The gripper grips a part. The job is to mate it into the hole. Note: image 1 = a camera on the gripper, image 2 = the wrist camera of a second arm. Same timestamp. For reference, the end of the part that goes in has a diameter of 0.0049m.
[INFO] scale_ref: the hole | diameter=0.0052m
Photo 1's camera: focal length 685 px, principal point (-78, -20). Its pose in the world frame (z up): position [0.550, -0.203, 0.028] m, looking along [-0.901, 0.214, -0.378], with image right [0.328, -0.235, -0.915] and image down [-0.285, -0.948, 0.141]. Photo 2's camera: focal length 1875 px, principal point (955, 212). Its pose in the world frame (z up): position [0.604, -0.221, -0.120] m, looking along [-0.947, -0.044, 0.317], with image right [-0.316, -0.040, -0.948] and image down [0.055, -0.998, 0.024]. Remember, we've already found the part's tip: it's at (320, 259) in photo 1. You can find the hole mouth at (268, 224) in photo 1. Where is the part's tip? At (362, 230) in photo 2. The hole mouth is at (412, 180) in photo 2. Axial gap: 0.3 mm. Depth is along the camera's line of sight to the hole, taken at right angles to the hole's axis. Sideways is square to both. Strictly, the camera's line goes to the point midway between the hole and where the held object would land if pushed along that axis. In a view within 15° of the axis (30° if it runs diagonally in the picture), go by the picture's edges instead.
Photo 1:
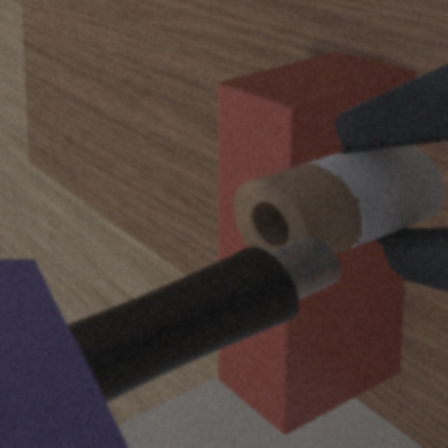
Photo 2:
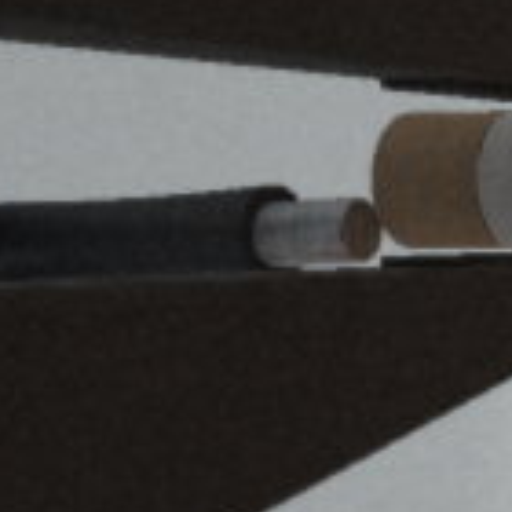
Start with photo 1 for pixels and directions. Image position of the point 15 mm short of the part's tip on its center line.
(214, 306)
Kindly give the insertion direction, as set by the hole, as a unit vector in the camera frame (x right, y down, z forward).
[0.92, -0.12, 0.37]
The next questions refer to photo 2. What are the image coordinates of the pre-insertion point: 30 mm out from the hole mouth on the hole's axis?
(97, 182)
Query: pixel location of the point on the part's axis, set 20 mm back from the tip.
(148, 240)
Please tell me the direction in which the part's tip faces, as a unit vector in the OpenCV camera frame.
[0.94, -0.04, -0.35]
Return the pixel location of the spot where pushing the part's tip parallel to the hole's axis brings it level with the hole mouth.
(365, 230)
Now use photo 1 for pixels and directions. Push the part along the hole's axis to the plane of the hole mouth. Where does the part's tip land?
(322, 259)
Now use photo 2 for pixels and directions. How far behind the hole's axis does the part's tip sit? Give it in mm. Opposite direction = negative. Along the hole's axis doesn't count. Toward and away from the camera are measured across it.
-6
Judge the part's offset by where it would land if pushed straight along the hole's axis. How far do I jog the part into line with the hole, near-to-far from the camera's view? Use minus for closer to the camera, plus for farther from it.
+6 mm
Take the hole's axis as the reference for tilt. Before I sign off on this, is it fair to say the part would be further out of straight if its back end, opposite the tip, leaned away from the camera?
Yes
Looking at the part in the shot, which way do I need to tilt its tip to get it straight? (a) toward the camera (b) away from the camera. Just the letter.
b
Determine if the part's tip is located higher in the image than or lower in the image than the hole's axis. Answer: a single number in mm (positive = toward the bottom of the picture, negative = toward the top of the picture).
4
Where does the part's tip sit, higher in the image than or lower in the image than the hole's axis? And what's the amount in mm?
4 mm lower
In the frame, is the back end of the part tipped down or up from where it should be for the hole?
down
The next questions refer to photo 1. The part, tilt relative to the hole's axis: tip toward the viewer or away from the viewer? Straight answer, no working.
toward
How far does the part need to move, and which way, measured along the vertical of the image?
5 mm toward the top
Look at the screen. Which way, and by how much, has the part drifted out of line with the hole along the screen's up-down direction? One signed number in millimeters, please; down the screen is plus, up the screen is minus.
+5 mm
